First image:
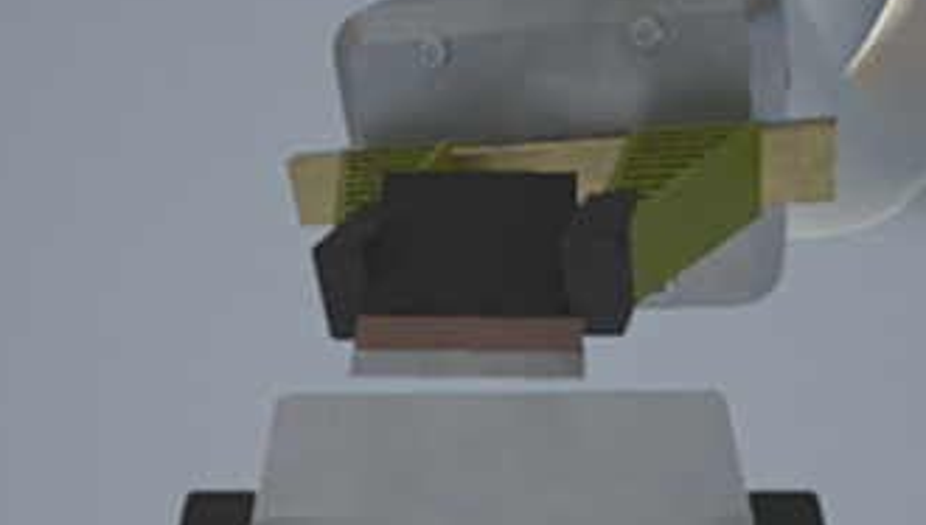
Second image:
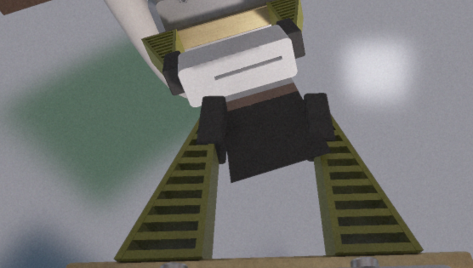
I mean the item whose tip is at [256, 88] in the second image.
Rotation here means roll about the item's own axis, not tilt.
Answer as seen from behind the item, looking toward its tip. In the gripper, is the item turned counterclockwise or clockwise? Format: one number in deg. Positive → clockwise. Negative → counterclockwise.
-11
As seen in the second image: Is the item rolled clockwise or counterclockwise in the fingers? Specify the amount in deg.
Counterclockwise, 11°
